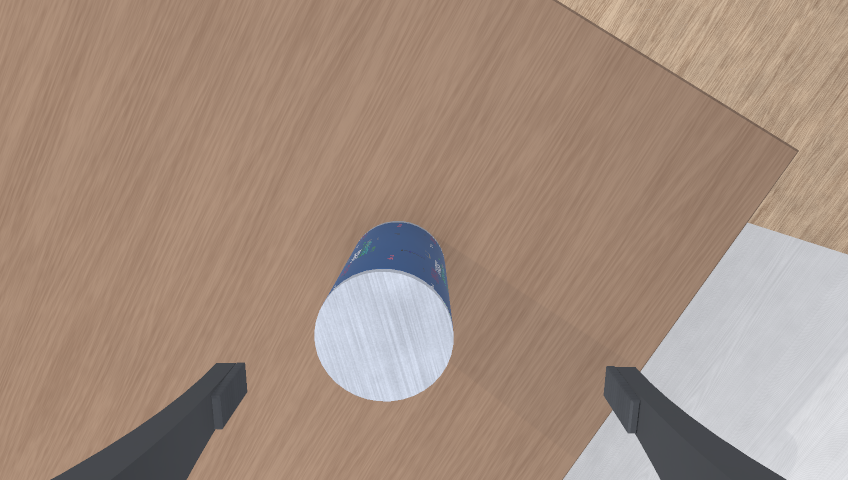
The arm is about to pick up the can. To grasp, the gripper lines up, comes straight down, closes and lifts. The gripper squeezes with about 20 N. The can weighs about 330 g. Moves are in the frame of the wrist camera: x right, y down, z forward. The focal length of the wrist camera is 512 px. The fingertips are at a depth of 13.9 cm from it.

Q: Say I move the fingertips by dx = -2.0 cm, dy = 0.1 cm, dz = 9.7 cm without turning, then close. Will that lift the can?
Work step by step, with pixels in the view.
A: Open fingertips: [275, 323] and [485, 325]
Their height above the table: 12.6 cm
Way in: clear.
Between the pads: nothing. They close 0.4 cm short of it.
Answer: No.
